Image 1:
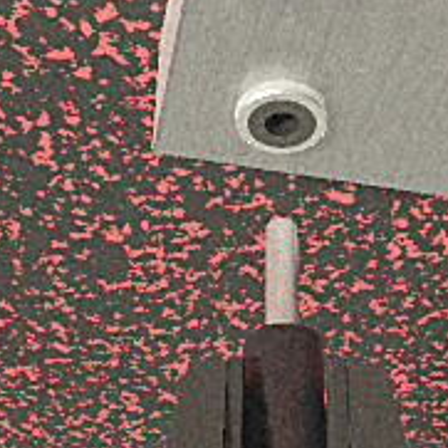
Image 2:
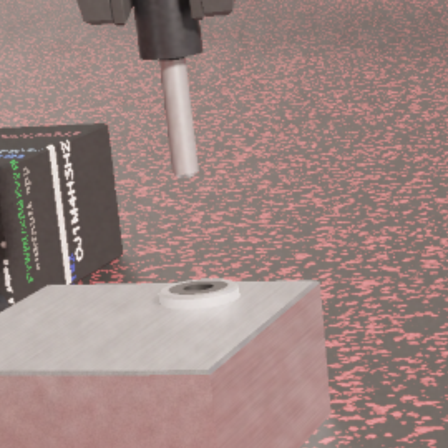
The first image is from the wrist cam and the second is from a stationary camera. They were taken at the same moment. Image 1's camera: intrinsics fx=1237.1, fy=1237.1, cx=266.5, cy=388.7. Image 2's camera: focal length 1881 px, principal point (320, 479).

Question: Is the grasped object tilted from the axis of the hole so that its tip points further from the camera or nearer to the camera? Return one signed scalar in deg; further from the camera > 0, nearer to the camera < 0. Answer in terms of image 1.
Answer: 0
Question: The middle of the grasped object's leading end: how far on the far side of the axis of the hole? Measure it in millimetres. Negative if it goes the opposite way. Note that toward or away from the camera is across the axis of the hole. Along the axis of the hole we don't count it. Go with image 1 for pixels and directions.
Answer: -1
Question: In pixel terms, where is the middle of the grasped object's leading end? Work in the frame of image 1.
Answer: (281, 224)
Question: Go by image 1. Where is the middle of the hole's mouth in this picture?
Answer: (281, 124)
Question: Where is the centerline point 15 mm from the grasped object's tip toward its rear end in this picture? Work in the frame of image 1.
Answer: (282, 324)
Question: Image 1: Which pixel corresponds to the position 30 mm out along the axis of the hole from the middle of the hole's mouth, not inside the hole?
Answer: (281, 311)
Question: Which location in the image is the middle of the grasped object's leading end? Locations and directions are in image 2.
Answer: (186, 176)
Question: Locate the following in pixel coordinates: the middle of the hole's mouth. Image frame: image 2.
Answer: (198, 287)
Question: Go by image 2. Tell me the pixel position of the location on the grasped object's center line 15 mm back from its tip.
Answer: (173, 75)
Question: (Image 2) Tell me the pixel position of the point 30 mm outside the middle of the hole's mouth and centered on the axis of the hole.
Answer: (177, 90)
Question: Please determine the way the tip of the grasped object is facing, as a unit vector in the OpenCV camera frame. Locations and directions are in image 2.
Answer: [0.10, 0.94, 0.32]
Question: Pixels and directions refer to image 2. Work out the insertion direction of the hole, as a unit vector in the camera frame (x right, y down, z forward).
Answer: [0.08, 0.95, 0.32]
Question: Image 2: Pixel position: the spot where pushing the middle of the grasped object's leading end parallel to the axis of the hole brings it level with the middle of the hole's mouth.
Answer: (197, 288)
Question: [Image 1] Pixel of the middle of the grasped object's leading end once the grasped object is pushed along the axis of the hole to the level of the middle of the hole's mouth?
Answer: (281, 121)
